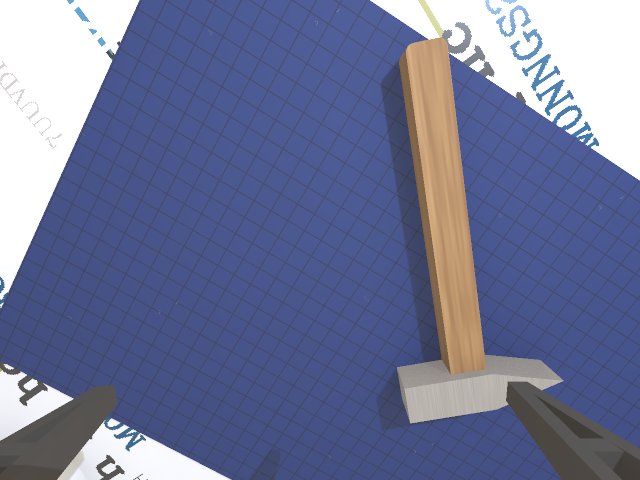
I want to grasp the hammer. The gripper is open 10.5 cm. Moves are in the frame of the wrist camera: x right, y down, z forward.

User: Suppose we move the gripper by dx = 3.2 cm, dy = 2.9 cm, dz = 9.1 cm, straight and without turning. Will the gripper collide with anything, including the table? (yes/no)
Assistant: no

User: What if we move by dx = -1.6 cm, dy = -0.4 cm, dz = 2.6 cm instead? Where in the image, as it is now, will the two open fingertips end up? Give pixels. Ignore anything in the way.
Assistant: (111, 350) and (418, 347)
